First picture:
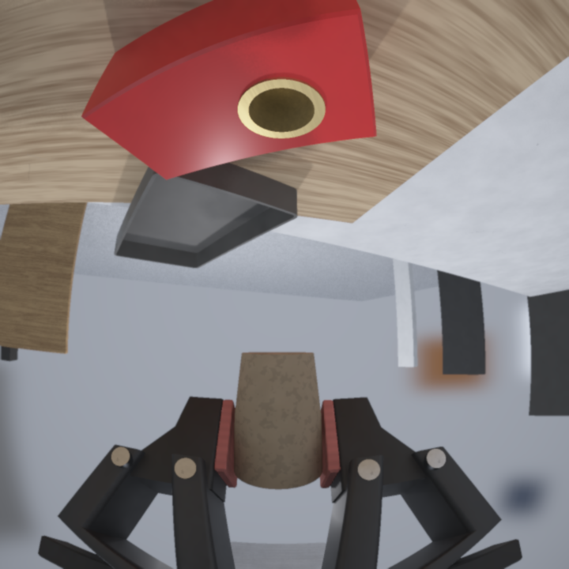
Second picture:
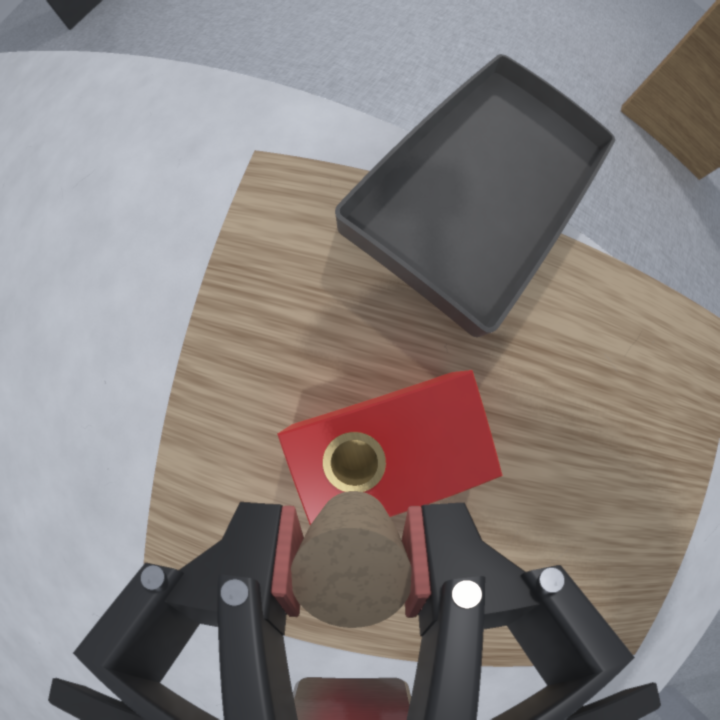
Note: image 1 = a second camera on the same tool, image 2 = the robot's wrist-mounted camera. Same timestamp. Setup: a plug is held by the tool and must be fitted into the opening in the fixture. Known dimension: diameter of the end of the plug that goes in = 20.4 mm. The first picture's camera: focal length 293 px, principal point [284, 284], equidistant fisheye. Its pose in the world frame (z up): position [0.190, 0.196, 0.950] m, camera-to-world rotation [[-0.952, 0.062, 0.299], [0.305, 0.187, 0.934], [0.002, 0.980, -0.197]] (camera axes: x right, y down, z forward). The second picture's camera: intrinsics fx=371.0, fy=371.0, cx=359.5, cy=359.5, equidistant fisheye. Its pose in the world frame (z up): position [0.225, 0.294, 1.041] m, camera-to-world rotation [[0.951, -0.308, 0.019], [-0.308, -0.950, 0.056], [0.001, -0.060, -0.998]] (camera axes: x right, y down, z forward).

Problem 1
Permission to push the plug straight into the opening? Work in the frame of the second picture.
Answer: Not yet. Shift the plug 0.8 mm to the left. Then push it straight in.
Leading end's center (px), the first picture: [277, 353]
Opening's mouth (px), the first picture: [281, 111]
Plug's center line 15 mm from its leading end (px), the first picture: [277, 414]
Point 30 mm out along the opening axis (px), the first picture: [281, 190]
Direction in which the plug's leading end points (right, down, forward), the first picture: [0.00, -0.98, 0.20]
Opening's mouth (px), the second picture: [354, 463]
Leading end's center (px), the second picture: [353, 522]
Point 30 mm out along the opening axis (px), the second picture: [353, 481]
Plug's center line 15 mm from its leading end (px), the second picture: [352, 547]
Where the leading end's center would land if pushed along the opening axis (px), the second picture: [356, 462]
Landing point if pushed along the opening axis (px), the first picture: [278, 112]
